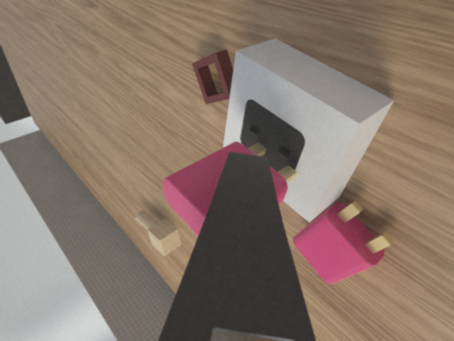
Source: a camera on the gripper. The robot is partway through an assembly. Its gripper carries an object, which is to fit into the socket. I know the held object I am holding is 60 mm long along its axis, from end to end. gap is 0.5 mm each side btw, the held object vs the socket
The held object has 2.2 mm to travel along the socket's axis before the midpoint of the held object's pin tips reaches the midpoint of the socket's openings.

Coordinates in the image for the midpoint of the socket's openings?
(268, 140)
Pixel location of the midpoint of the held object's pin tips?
(276, 159)
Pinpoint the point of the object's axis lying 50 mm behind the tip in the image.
(205, 203)
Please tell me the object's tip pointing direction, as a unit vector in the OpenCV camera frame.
[0.74, -0.42, 0.53]
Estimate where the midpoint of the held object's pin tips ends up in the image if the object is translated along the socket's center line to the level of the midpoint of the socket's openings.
(279, 157)
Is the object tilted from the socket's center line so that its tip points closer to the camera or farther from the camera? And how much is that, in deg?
0°
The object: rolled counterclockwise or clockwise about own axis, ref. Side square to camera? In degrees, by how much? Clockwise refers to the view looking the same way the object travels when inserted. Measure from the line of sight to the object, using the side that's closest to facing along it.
Counterclockwise, 30°
